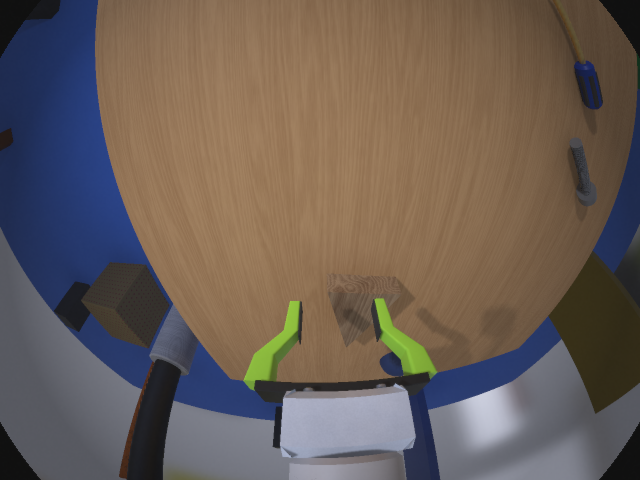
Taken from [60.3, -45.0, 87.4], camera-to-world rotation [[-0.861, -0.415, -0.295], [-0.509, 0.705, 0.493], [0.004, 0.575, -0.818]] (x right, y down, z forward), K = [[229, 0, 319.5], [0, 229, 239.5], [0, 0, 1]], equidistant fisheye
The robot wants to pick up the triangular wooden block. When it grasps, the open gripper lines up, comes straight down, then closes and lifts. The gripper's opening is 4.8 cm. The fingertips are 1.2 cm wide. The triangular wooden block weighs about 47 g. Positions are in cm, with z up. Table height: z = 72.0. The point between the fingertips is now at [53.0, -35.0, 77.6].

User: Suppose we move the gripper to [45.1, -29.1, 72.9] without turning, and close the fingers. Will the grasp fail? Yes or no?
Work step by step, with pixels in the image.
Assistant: Open fingertips: [342, 323] and [384, 320]
Their height above the table: 0.9 cm
Way in: a finger hits the triangular wooden block at [342, 336].
Answer: Yes

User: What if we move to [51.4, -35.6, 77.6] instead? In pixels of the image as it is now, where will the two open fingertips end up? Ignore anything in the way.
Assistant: [326, 308] and [393, 305]

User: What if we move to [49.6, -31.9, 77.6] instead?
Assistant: [321, 338] and [378, 335]
